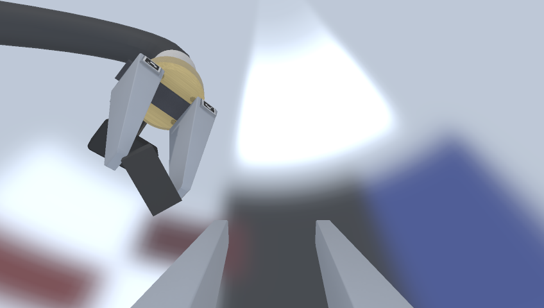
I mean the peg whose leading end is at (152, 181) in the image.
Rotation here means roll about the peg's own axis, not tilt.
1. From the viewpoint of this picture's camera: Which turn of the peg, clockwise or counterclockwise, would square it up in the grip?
counterclockwise

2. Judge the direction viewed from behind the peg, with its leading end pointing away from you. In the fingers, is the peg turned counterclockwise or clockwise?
counterclockwise

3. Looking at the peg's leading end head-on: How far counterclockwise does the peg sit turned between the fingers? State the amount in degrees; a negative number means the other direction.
-30
